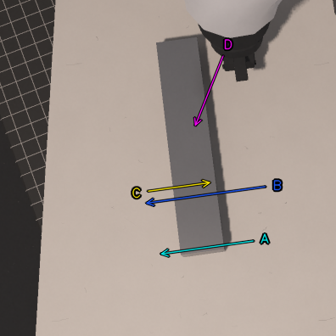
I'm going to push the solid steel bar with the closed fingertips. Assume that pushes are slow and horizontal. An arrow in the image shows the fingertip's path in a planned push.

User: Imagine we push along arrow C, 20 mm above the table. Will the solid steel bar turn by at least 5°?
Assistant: Yes.
